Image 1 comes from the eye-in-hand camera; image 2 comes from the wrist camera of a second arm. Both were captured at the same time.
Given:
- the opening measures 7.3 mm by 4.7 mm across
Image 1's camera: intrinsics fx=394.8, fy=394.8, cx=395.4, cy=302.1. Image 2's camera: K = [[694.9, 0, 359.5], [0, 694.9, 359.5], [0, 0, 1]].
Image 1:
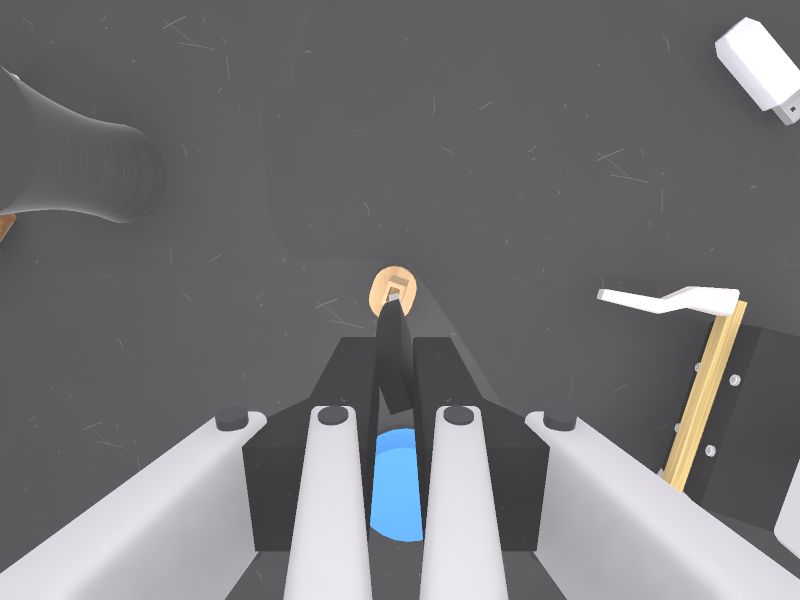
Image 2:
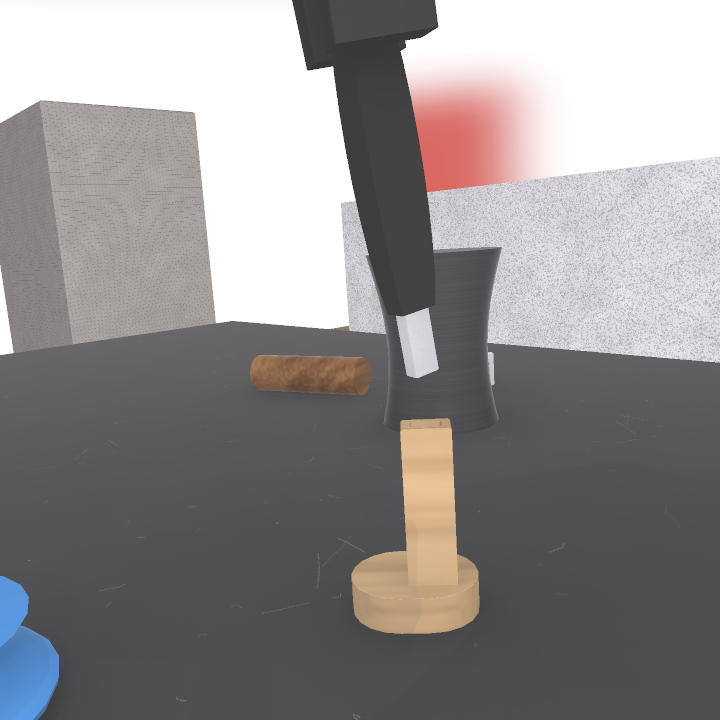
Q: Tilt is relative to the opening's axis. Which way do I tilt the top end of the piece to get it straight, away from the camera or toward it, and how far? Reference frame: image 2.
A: Away from the camera, 7 degrees
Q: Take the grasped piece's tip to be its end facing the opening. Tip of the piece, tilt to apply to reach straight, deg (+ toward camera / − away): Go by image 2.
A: 7°
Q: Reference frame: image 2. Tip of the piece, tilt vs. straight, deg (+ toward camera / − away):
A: -7°
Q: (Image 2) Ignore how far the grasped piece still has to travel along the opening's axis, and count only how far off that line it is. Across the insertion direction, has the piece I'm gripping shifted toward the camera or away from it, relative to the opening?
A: It has shifted toward the camera.
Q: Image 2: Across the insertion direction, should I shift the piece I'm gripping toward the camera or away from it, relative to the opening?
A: I should shift it away from the camera.
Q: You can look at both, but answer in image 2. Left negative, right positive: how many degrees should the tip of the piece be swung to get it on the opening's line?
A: -7°
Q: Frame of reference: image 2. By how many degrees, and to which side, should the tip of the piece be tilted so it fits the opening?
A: 7° to the left
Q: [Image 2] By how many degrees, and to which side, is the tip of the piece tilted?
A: 7° to the right
